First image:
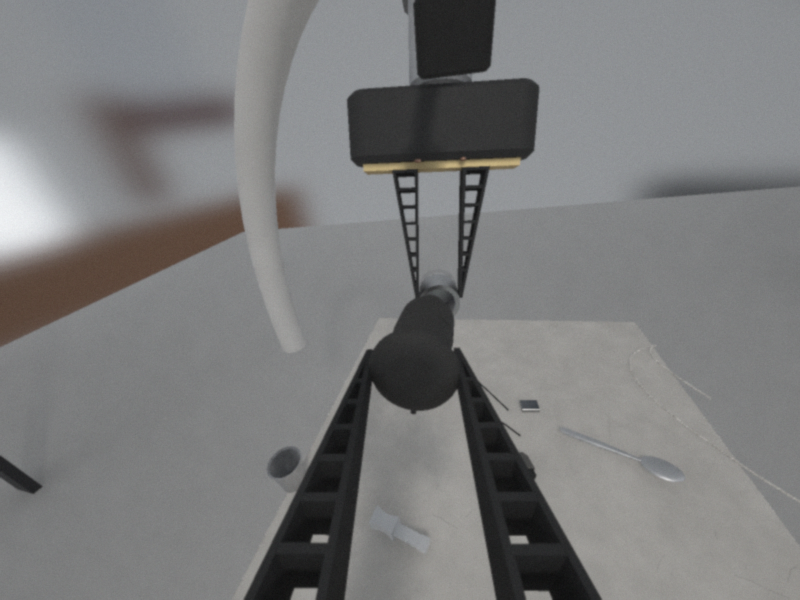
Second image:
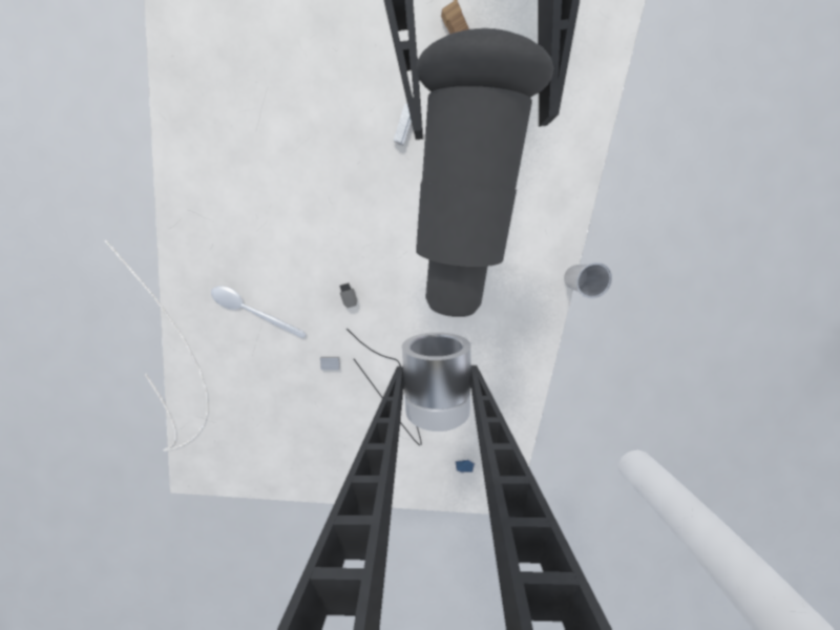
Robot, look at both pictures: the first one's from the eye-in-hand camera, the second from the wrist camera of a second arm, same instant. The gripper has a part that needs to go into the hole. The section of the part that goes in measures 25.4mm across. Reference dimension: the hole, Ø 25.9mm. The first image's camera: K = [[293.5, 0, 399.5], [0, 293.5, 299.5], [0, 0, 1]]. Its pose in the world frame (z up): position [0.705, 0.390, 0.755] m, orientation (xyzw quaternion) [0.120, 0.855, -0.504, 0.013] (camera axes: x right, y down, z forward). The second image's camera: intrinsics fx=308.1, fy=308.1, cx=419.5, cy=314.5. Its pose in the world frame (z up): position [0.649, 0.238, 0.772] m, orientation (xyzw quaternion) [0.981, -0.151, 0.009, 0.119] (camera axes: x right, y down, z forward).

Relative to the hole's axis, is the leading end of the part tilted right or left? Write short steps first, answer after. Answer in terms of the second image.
Leading end at [452, 307]
50 mm back along its center line: [467, 188]
If it were straight, that would be at [451, 188]
The difference has a component of 15.1 px right
At about 2.55 px/mm, that's 15.1 / 2.55 = 5.9 mm
Its rear end leans asin(5.9 / 50) = 7° that way, so its leading end points left
Final answer: left
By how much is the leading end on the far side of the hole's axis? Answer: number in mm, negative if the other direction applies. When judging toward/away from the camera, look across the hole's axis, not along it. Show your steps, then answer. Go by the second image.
The second image: leading end at [452, 307], hole at [436, 344]
The first image: leading end at [430, 308], hole at [439, 304]
Let g be the gap along the axis, d the offset away from the second image's camera, and s the offset to the right in the second image
s ≈ 7.9 mm
In the second image it looks 16.8 mm out along the axis: 0.92 g + 0.4 d - 0.01 s = 16.8
In the first image it looks 2.9 mm out along the axis: 0.45 g + 0.88 d - 0.12 s = 2.9
Solving: g = 21.1 mm, d = -6.4 mm
Final answer: -6.4
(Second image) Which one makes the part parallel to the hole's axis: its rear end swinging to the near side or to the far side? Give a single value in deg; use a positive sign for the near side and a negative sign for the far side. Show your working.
If it were straight, the part would be seen about 73° from end-on
It's seen about 67° from end-on
Its rear end leans 73 - 67 = 6° to the near side, so its leading end points to the far side
Final answer: -6
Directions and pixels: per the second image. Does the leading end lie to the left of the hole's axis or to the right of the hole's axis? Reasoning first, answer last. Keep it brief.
Leading end at [452, 307], hole at [436, 344]
Gap along the axis ≈ 21.2 mm
Pushed straight in, it lands at [452, 350]
Its miss has a component of 16.2 px right
Scale that way ≈ 2.06 px/mm
Offset = 16.2 / 2.06 = 7.9 mm
Final answer: right
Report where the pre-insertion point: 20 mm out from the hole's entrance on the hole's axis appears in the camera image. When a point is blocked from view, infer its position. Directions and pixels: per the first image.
[440, 315]
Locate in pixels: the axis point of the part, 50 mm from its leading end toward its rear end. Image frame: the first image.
[422, 338]
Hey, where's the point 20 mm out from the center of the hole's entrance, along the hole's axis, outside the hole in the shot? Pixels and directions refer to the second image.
[435, 306]
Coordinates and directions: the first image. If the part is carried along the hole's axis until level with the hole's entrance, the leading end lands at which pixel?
[430, 296]
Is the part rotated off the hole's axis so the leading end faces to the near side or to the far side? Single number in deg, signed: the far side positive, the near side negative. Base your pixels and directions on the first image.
+7
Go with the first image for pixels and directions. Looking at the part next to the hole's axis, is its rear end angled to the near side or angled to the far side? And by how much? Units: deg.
near side, 7 deg
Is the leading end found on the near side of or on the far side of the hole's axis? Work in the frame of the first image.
near side
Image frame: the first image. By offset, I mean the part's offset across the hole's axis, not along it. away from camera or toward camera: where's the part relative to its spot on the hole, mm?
toward camera, 7.2 mm
